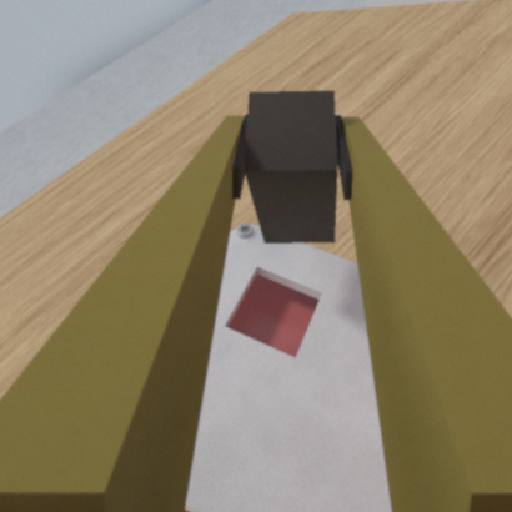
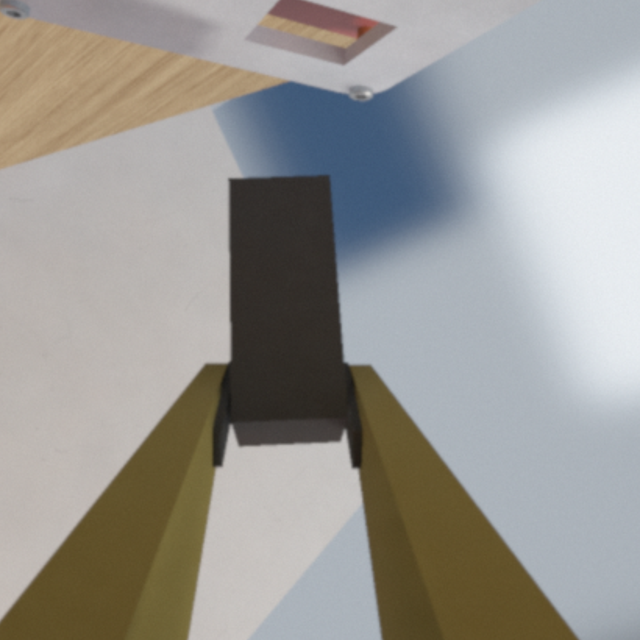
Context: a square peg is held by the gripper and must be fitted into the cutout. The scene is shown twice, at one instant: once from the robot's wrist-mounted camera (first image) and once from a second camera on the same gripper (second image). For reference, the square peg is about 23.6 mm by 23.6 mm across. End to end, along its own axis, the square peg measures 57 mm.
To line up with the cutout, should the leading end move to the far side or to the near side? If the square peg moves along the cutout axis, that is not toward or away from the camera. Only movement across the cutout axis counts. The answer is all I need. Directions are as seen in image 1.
near side
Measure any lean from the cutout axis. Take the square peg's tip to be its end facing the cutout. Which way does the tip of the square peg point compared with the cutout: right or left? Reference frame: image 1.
Right
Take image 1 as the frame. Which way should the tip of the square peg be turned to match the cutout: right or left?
Left
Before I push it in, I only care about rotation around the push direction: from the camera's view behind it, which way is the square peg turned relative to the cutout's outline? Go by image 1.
Counterclockwise
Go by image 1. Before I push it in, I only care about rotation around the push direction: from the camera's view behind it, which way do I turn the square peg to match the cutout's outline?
Clockwise
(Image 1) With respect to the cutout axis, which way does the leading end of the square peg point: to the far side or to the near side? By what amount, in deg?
far side, 21 deg
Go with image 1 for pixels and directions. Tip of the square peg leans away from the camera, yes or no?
Yes
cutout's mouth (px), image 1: (275, 309)
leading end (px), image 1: (299, 209)
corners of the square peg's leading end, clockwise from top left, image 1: (266, 177), (332, 176), (334, 242), (264, 243)
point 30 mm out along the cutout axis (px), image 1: (281, 256)
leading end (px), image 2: (279, 203)
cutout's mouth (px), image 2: (317, 33)
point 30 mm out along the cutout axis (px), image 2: (305, 163)
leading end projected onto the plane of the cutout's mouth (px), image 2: (293, 56)
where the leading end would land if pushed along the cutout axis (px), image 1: (290, 274)
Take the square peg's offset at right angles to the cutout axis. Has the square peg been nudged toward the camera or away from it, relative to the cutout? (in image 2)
Away from it
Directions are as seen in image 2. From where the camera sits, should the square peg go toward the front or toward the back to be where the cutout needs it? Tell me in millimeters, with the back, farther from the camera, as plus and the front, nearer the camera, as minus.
-14.8 mm
